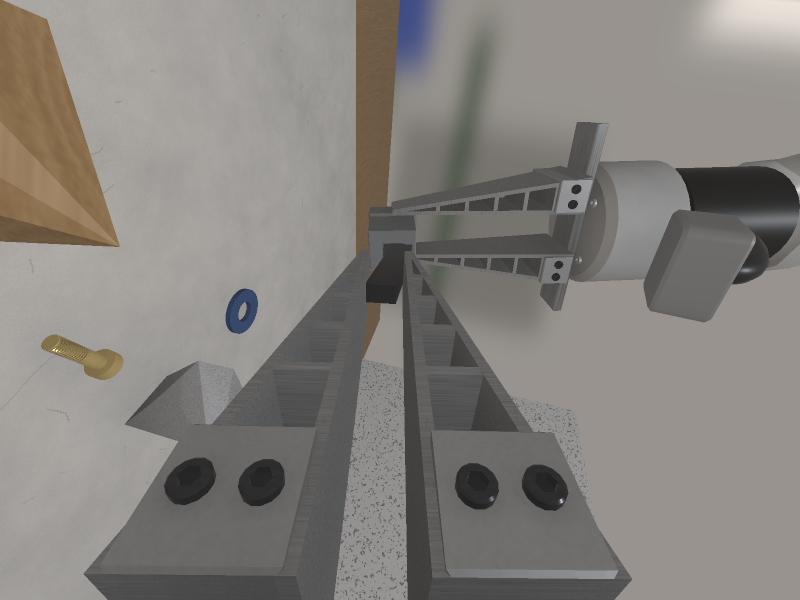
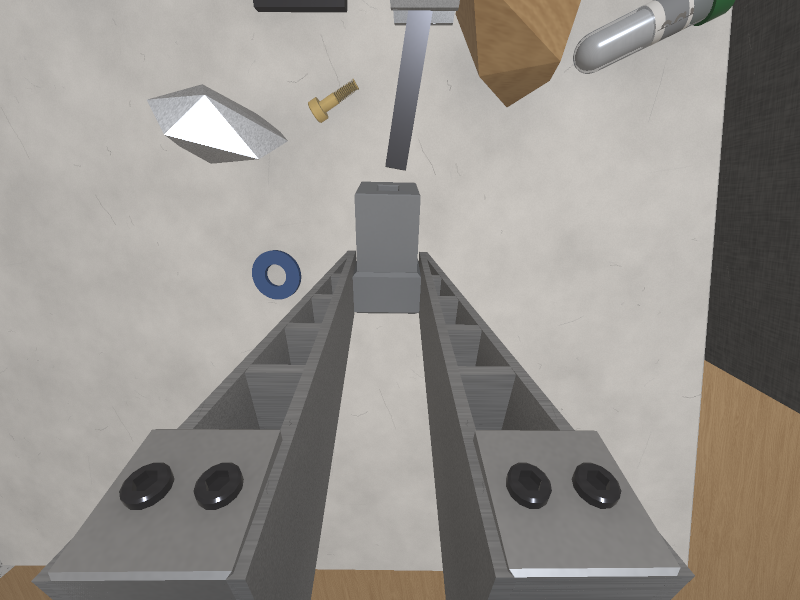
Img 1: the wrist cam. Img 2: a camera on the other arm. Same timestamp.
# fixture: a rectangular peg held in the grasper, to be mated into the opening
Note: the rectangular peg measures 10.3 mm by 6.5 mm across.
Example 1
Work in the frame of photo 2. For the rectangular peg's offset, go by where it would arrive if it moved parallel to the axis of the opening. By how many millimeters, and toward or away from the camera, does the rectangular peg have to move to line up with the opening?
5.1 mm away from the camera.
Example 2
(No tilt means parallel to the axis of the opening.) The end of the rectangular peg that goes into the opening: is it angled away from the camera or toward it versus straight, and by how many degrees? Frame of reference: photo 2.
Toward the camera, 7°
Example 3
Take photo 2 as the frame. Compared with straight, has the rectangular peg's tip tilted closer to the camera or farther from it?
Closer to the camera.
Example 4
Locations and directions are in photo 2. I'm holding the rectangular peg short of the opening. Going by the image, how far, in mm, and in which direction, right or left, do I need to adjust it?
2.5 mm, left
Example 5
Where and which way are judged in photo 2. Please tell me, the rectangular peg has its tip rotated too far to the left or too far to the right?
Too far to the left.
